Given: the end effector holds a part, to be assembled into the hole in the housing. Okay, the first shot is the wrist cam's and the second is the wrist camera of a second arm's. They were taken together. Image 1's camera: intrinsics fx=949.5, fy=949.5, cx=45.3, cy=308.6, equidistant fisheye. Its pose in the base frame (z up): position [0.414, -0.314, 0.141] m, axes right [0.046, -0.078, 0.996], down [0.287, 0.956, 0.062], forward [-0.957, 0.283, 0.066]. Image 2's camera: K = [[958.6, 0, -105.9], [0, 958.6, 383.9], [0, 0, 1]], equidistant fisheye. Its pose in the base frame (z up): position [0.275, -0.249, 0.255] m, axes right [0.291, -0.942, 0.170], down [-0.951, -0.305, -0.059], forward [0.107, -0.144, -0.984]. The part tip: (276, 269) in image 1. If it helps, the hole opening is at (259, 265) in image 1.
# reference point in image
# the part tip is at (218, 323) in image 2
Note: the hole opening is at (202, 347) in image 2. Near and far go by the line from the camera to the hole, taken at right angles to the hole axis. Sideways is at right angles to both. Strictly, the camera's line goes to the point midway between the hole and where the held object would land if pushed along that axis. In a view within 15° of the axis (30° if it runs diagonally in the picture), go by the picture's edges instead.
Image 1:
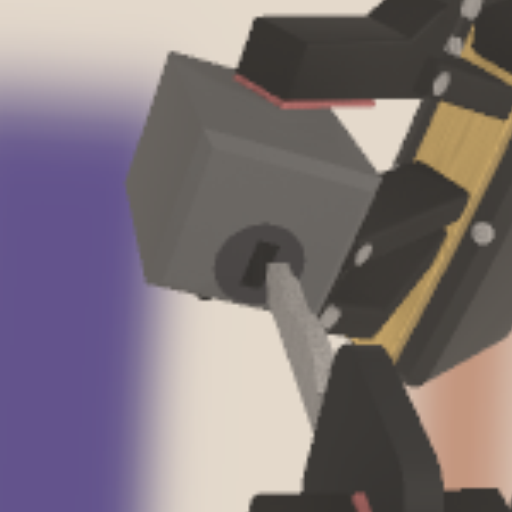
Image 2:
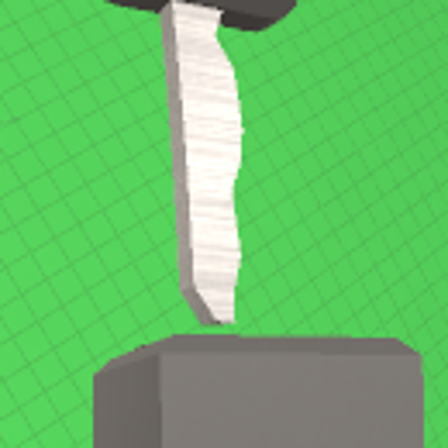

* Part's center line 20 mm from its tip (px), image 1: (311, 359)
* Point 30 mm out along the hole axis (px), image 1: (315, 409)
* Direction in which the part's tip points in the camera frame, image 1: [0.00, -0.55, 0.83]
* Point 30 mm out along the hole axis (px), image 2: (183, 39)
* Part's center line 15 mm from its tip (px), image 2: (209, 162)
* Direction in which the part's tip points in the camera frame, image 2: [0.00, 1.00, -0.08]
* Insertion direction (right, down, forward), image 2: [0.00, 1.00, -0.06]
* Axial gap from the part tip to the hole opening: 2.0 mm
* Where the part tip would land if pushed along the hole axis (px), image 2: (219, 346)
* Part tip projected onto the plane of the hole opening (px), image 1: (273, 261)
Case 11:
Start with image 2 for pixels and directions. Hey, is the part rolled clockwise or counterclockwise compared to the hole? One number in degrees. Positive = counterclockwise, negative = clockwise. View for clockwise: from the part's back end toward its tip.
13
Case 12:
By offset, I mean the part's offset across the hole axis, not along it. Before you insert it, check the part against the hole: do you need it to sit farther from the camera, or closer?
Farther
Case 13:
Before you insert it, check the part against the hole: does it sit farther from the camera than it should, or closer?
Closer
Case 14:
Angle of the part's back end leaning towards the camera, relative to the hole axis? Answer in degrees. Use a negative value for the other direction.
-1
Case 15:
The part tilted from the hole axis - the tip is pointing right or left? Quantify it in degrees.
0°
